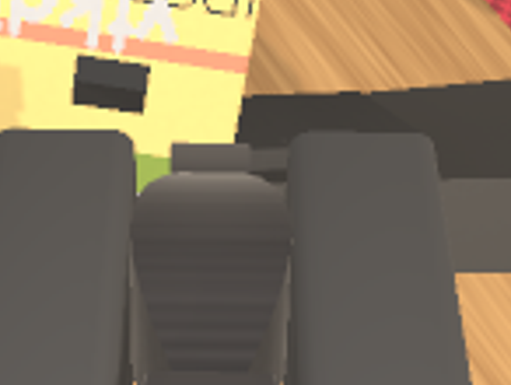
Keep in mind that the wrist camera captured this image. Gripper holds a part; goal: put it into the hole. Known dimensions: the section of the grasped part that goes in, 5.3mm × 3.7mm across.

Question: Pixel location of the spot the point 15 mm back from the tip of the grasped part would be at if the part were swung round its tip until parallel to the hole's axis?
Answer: (208, 262)
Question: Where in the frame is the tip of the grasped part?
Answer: (209, 166)
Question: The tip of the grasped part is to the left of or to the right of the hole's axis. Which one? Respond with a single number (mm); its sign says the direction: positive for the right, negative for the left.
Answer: 8
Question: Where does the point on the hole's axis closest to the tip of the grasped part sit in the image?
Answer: (98, 153)
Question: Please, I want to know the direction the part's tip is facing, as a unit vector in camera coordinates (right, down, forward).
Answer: [0.02, -0.53, 0.85]
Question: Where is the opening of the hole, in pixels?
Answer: (110, 84)
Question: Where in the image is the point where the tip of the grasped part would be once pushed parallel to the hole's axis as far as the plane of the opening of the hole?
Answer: (210, 96)
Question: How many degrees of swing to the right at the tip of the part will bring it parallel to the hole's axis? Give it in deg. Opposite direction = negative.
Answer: 0.4
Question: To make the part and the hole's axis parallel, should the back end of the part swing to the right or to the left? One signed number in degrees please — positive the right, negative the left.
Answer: -0.4
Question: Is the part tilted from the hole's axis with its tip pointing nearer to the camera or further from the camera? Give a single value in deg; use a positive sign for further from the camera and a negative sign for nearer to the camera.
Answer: -1.3
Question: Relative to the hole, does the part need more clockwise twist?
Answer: Yes.
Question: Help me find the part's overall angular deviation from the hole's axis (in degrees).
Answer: 1.4
